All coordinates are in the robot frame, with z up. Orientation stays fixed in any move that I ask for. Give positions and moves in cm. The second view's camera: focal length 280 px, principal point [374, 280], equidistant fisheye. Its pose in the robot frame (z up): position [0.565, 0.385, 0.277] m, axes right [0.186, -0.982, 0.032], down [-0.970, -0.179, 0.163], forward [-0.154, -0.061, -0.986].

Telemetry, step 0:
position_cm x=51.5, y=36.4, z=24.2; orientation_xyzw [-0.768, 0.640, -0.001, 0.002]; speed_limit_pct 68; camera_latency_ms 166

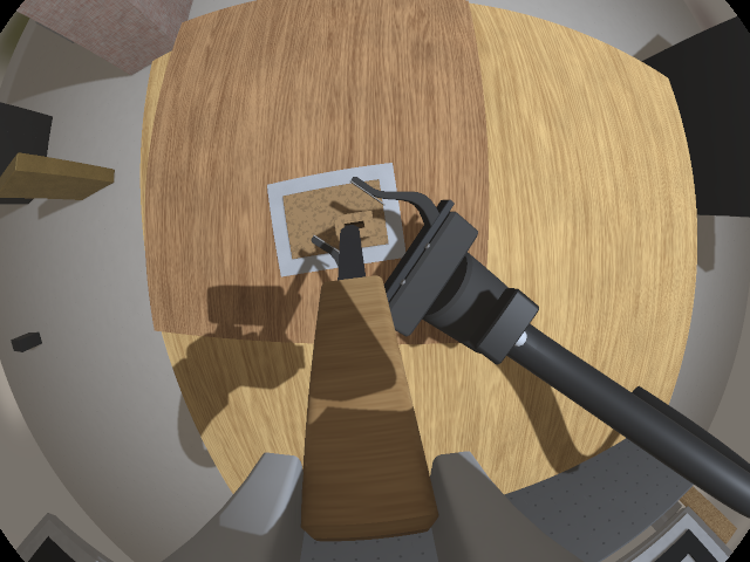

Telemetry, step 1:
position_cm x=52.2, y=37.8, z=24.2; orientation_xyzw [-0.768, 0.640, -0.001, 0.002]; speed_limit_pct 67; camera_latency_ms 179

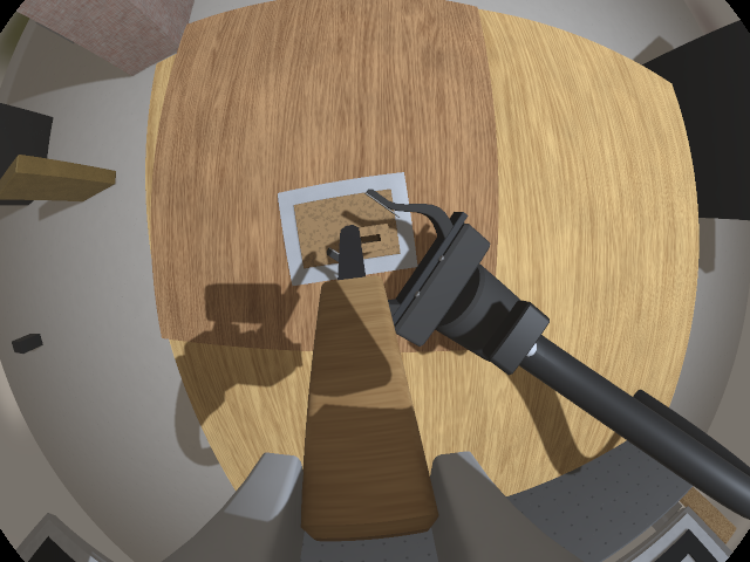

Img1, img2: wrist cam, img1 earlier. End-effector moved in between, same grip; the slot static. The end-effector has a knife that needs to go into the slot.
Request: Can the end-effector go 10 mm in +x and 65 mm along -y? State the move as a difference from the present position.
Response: x=1.0, y=-6.5, z=0.0
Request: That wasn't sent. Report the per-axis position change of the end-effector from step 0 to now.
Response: x=0.7, y=1.4, z=0.0
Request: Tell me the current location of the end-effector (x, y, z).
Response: x=52.2, y=37.8, z=24.2
